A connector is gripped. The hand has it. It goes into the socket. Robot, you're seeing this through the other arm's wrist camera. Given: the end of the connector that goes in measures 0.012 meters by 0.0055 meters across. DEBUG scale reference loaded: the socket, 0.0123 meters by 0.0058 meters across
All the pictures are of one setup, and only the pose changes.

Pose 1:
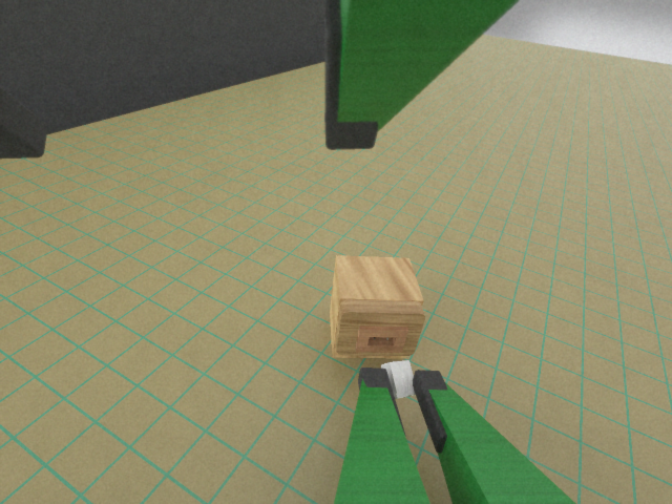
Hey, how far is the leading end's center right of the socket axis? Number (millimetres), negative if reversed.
4

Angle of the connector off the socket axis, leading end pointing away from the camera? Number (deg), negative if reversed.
-31

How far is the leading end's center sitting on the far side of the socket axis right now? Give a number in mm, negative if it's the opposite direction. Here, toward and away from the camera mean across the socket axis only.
1

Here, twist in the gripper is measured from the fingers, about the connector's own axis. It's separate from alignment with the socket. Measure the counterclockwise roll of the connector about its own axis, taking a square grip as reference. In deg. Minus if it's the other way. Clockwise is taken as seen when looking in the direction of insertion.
-28
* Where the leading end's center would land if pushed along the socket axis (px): (390, 341)

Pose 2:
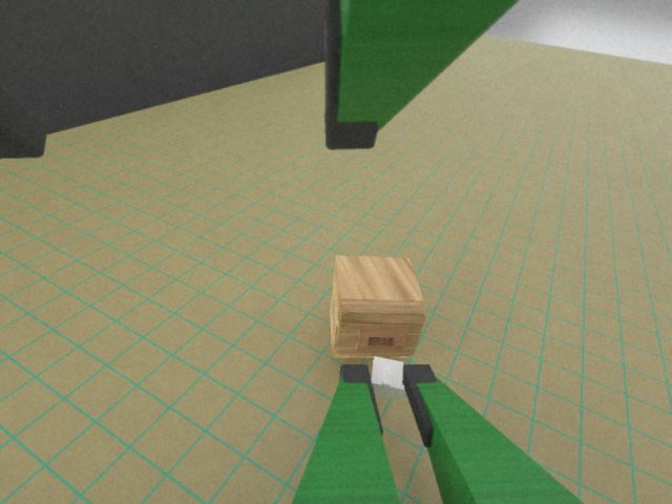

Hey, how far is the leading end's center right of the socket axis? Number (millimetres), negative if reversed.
1

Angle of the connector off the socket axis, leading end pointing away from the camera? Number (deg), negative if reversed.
7

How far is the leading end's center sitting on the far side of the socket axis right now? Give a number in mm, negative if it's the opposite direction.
-2

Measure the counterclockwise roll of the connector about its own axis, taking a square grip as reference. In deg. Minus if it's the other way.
-2
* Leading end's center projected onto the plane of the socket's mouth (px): (382, 337)

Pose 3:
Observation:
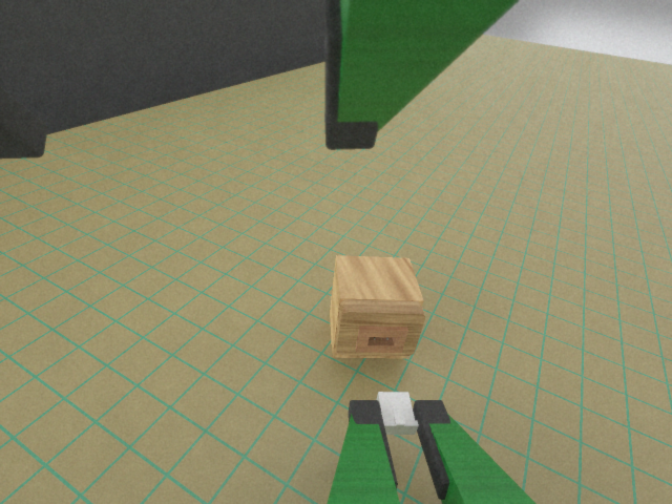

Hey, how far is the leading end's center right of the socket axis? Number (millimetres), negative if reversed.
0

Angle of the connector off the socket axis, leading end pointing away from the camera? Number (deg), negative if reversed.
0

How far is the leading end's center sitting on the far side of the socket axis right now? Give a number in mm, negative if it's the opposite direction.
0

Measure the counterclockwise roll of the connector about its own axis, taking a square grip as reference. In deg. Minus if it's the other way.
0
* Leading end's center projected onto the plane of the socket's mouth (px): (381, 341)

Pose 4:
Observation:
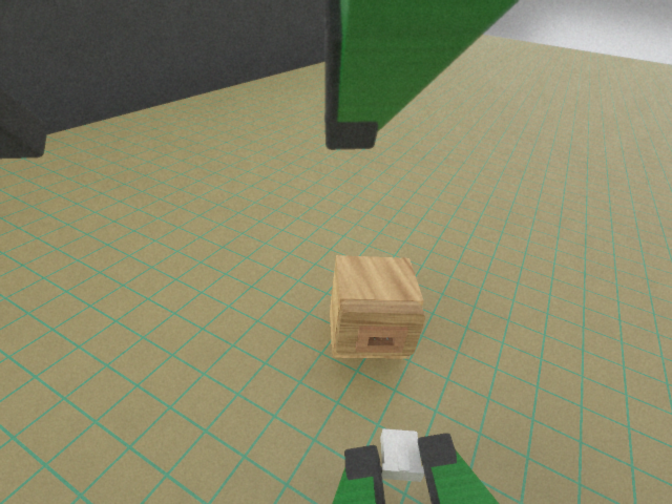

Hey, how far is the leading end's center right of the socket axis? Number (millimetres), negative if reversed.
0

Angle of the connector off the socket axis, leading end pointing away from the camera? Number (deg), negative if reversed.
2

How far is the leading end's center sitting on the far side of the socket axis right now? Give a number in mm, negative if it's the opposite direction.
-3

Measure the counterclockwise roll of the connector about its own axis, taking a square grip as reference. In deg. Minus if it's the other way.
-16
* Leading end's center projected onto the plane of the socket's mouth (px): (380, 337)

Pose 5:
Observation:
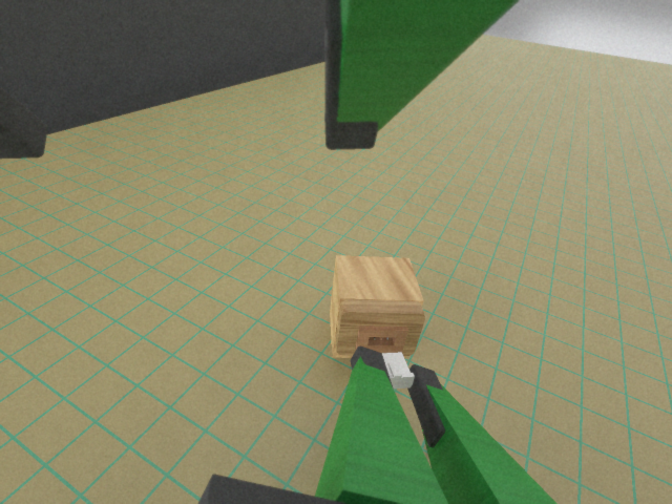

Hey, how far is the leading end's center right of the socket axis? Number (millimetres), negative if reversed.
1

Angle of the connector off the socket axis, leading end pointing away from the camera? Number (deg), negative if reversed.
7

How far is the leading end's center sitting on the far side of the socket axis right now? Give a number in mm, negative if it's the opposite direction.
-4

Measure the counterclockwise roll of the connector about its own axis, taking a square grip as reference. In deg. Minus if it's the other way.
21
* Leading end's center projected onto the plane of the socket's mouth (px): (382, 335)

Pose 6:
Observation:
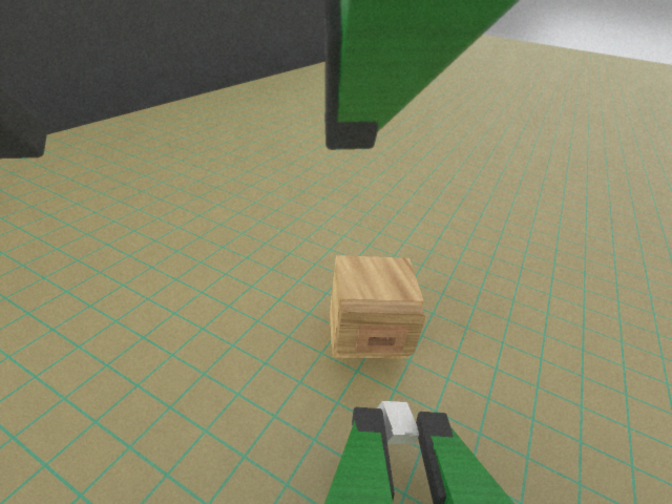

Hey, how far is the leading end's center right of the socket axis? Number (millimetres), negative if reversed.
-1

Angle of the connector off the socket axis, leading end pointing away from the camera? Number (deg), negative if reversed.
-2

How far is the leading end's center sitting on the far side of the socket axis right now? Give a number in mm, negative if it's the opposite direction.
4

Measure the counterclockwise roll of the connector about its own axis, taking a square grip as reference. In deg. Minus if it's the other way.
-20
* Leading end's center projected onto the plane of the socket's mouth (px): (380, 348)

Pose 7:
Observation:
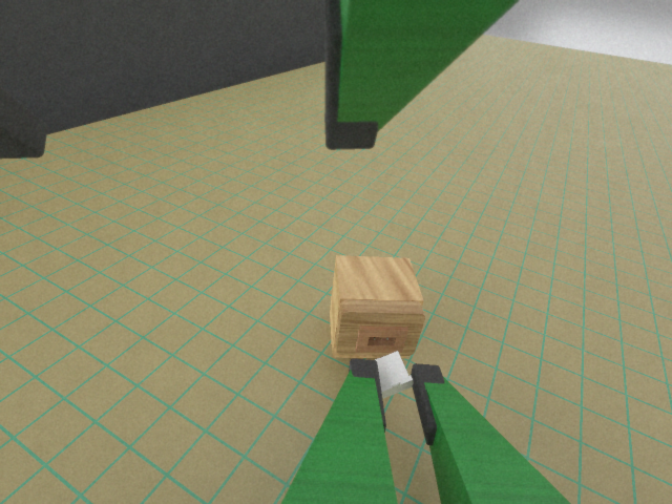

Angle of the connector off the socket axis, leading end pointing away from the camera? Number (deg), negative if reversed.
-8

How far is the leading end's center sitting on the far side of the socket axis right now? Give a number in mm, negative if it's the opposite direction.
-2

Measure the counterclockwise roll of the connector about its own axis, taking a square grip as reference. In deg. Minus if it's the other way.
21
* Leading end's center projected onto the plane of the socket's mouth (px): (381, 338)

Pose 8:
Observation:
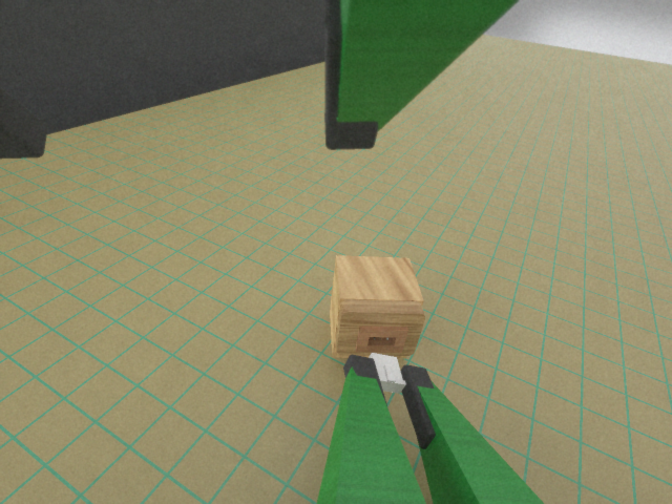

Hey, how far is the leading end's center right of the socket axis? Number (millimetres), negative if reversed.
-1

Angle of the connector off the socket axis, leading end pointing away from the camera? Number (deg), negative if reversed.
0

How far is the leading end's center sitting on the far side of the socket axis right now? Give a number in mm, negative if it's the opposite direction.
0

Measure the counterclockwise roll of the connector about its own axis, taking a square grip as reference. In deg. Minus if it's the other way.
0
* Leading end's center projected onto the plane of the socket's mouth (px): (378, 342)
